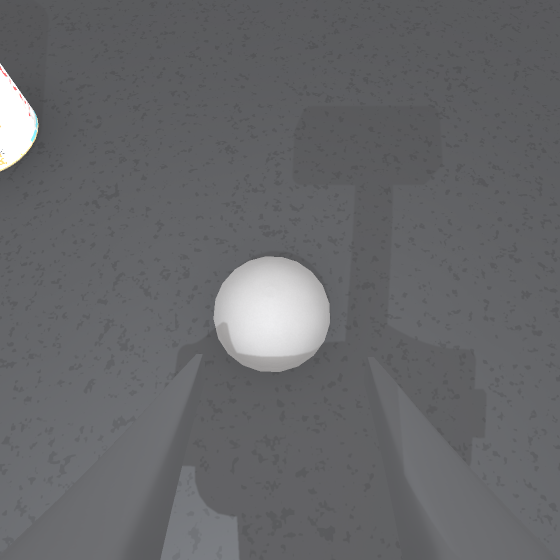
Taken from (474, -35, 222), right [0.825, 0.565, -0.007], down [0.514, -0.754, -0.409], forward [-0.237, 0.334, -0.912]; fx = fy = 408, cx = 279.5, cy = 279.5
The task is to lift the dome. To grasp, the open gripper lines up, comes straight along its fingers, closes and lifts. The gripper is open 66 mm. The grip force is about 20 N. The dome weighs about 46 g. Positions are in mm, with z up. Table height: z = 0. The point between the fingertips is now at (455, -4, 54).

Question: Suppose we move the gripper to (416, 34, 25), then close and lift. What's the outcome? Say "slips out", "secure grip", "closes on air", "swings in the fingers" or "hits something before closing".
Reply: slips out
